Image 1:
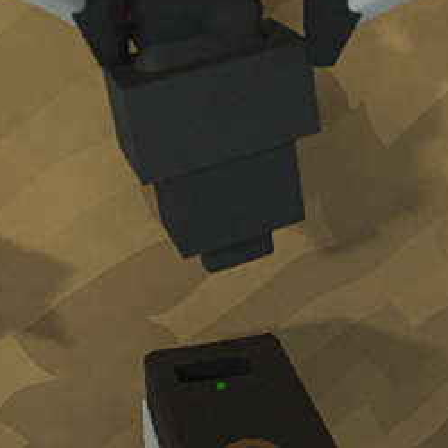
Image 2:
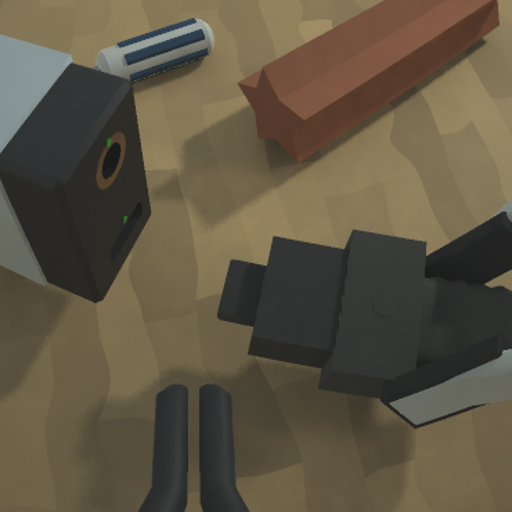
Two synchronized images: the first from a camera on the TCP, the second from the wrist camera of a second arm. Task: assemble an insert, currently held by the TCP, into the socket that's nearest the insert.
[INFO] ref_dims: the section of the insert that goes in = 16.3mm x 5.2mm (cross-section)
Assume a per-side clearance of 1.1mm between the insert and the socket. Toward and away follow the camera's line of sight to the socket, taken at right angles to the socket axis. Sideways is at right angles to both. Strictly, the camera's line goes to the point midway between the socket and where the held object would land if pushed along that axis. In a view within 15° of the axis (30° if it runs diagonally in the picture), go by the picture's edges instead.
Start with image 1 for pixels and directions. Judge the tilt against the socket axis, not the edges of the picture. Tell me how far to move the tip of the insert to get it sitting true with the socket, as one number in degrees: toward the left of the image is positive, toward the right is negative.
10°
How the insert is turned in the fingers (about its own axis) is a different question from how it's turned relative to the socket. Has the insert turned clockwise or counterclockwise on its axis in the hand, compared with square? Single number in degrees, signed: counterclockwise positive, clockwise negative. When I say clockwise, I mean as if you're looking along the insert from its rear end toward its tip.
19
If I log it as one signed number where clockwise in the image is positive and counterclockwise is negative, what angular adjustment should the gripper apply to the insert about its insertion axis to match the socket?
4°
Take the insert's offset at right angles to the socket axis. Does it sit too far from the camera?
Yes.
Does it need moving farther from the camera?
No.
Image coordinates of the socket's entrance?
(213, 368)
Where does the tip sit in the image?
(238, 258)
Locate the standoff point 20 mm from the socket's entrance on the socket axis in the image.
(214, 303)
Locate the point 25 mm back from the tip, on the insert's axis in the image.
(221, 161)
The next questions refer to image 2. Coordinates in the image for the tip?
(223, 288)
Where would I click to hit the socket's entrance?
(127, 232)
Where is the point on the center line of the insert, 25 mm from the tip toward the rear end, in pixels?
(318, 307)
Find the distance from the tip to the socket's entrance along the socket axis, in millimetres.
31.0
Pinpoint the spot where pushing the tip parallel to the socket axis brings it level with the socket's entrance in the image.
(117, 249)
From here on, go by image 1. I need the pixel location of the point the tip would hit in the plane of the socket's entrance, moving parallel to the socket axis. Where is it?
(235, 364)
